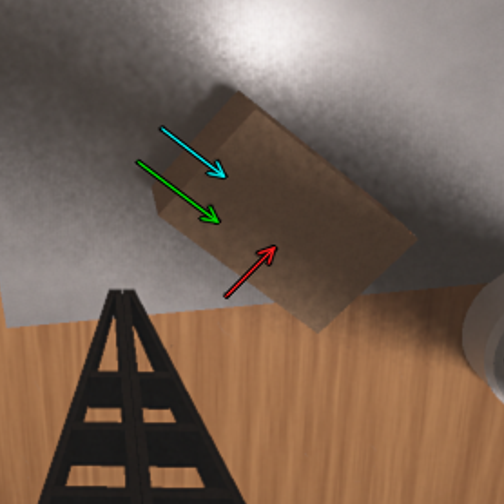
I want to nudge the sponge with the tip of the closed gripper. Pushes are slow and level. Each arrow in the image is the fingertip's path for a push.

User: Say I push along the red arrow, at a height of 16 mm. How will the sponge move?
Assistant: It slides, and turns counterclockwise by about 15° (seen from above).
